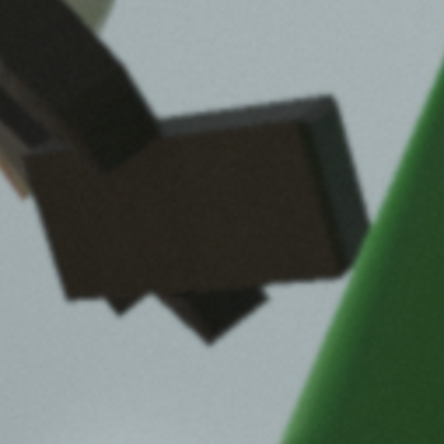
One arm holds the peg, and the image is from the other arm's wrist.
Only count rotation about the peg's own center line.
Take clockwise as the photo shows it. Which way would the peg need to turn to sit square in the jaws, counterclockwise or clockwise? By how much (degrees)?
Counterclockwise, 22°
